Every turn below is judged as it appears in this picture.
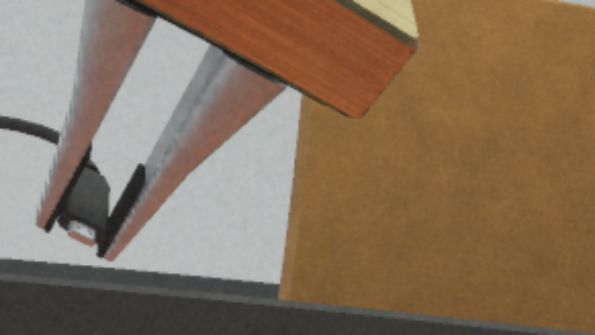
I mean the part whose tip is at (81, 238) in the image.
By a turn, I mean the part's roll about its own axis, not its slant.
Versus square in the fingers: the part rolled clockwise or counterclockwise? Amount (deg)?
0°

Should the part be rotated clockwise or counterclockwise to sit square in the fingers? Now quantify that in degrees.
0°
